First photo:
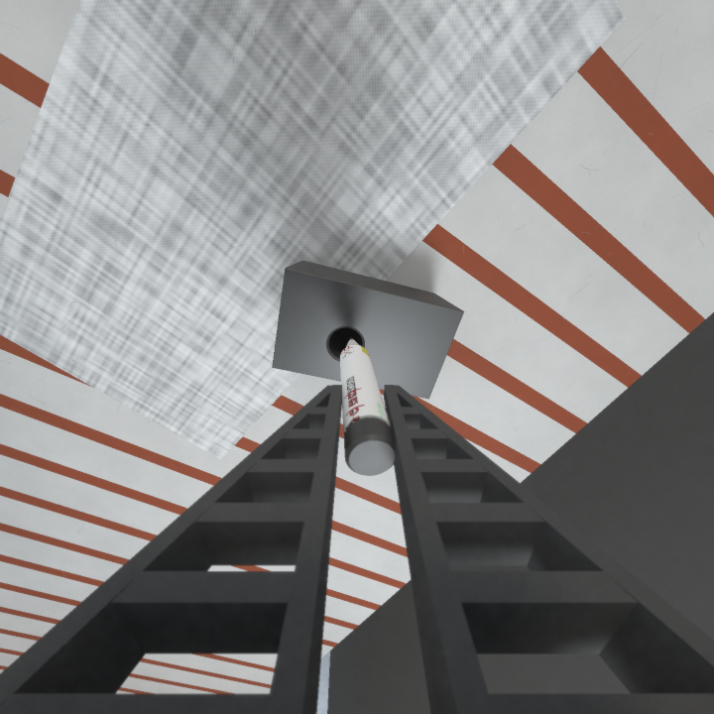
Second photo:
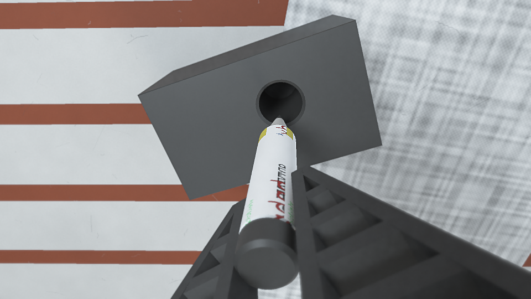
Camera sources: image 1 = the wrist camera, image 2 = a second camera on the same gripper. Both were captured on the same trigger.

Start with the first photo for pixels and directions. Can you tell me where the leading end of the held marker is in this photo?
(351, 338)

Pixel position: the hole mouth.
(345, 344)

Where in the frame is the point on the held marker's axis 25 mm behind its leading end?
(354, 357)

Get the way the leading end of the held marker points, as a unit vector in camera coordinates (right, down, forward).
[-0.08, -0.40, 0.91]

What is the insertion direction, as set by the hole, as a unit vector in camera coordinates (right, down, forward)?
[-0.03, -0.40, 0.92]

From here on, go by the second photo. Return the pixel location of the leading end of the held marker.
(279, 116)

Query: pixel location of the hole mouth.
(280, 104)

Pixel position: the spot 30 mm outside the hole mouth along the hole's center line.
(282, 129)

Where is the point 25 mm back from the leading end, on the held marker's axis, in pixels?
(277, 140)

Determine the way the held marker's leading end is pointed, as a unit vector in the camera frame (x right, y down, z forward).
[0.07, -0.43, 0.90]

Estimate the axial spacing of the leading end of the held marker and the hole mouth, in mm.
1.4

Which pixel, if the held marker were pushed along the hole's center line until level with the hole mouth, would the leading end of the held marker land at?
(279, 115)

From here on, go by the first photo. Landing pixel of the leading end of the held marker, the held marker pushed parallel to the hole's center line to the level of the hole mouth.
(351, 337)

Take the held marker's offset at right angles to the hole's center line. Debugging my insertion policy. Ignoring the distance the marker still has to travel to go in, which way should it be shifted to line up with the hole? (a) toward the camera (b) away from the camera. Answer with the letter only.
b

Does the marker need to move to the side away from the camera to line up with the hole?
Yes

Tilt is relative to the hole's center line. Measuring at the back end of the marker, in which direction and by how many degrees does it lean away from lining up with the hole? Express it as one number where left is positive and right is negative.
-3°

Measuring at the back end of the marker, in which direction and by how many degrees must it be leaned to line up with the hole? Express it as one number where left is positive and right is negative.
+3°
